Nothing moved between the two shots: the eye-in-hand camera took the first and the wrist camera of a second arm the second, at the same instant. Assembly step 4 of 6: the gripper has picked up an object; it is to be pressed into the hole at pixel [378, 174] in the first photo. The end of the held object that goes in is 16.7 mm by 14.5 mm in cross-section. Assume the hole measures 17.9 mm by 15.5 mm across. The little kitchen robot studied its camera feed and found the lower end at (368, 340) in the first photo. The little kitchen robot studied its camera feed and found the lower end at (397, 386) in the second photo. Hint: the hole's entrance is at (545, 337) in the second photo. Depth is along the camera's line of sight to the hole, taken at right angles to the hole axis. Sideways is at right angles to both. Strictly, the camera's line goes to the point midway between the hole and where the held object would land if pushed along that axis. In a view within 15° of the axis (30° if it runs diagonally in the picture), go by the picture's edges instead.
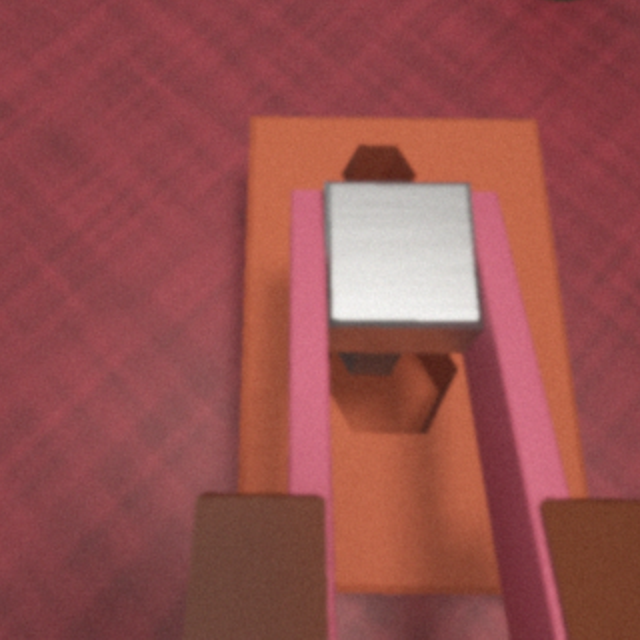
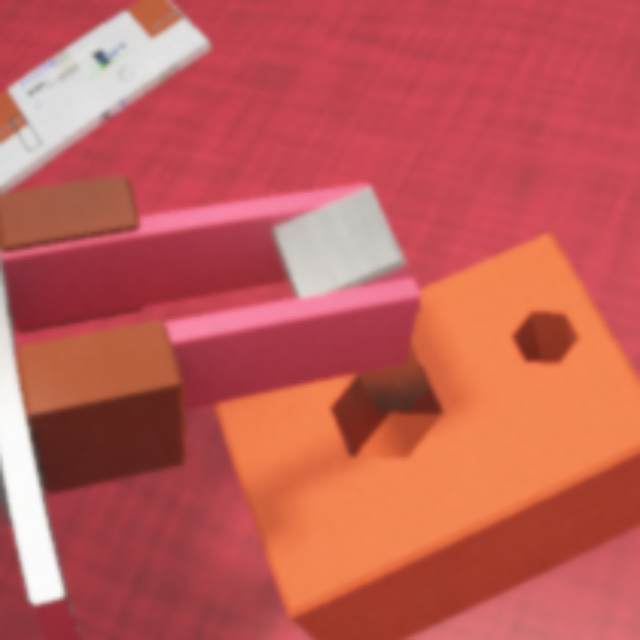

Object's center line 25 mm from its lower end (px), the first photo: (380, 309)
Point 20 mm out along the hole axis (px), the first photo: (387, 137)
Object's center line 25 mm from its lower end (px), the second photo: (373, 333)
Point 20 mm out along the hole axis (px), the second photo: (536, 293)
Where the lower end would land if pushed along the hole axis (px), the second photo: (399, 389)
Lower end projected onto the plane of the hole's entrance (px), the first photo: (368, 343)
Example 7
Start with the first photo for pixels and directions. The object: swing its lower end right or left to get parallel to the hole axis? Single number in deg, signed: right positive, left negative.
0
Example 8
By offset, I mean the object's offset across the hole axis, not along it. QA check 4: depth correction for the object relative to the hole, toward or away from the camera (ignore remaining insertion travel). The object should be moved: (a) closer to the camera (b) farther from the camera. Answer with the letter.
b
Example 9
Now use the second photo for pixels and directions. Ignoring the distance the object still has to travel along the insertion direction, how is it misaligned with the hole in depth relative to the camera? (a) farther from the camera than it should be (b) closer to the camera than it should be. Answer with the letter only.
b
